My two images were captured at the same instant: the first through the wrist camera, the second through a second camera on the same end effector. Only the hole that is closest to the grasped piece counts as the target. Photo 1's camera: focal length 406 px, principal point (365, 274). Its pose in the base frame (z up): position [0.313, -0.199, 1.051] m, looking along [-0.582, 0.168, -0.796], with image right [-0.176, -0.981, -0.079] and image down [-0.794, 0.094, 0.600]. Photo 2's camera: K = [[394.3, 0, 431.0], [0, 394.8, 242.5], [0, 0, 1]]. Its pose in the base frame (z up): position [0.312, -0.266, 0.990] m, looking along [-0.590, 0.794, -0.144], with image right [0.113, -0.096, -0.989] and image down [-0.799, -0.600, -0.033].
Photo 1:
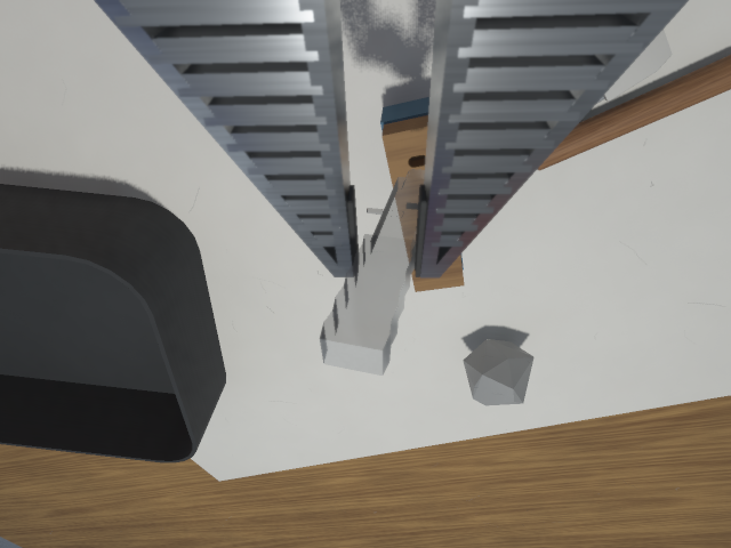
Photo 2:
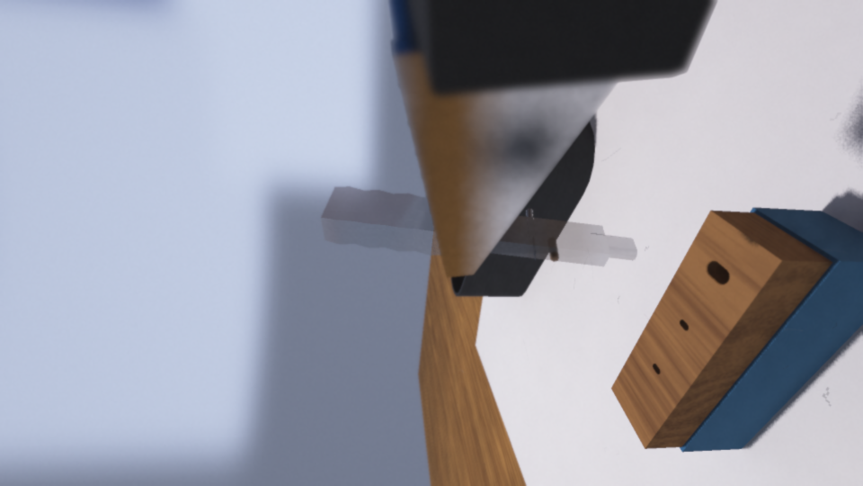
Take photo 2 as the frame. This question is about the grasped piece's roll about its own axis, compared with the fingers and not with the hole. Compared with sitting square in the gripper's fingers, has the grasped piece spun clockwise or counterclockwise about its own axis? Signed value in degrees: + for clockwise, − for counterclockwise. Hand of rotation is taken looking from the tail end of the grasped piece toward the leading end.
0
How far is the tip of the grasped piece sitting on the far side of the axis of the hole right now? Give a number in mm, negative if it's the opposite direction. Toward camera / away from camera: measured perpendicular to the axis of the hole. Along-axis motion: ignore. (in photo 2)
-4
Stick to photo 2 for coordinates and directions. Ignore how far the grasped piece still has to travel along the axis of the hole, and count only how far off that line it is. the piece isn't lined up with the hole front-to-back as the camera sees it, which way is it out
forward, toward the camera
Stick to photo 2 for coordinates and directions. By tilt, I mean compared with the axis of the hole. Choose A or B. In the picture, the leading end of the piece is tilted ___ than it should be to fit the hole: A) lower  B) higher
A
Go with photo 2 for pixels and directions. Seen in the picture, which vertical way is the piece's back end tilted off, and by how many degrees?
Up, 5°
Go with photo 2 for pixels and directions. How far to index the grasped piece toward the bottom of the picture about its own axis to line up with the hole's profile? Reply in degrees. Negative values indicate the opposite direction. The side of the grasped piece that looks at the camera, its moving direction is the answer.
-12
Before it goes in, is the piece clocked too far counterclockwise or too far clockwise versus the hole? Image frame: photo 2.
clockwise
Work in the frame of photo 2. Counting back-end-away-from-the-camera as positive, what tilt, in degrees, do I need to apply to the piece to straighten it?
-10 degrees
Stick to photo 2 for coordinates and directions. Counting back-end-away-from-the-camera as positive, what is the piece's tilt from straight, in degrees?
10 degrees
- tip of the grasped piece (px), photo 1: (417, 174)
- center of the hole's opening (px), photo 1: (417, 161)
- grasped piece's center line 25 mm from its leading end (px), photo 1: (402, 216)
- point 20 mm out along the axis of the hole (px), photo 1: (419, 183)
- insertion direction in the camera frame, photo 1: [0.08, -0.60, 0.80]
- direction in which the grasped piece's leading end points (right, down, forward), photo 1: [0.26, -0.63, 0.73]
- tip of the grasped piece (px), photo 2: (632, 249)
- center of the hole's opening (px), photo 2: (717, 272)
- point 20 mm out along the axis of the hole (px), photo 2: (647, 270)
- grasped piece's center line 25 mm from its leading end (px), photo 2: (528, 236)
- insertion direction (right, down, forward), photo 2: [0.99, 0.03, 0.14]
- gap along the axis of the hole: 27 mm
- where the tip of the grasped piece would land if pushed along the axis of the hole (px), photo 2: (731, 252)
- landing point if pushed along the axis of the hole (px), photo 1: (415, 144)
